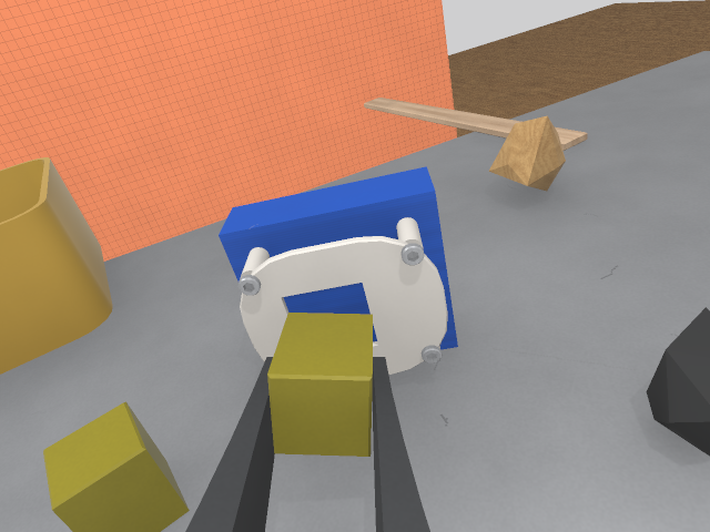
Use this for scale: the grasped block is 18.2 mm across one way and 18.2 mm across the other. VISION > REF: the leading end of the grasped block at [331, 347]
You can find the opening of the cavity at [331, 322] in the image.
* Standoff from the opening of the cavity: 7.9 mm
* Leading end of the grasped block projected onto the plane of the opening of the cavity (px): [332, 325]
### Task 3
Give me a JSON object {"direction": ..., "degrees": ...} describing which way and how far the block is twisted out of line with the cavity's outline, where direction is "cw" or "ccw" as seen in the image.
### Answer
{"direction": "cw", "degrees": 13}
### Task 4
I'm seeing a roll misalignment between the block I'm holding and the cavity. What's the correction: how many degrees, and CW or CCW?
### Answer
13° CCW
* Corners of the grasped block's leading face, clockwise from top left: [291, 313], [370, 315], [369, 380], [294, 378]
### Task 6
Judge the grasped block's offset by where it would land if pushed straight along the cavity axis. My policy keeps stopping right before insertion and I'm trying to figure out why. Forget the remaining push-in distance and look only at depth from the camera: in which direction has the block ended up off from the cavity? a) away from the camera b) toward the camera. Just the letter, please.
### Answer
a
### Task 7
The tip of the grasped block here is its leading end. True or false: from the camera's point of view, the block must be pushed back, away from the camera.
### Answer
False
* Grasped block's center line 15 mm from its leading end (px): [325, 390]
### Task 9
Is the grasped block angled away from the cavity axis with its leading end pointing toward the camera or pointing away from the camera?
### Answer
Away
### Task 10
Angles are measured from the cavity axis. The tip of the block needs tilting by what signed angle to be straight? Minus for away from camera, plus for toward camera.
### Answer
+8°
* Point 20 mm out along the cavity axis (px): [327, 384]
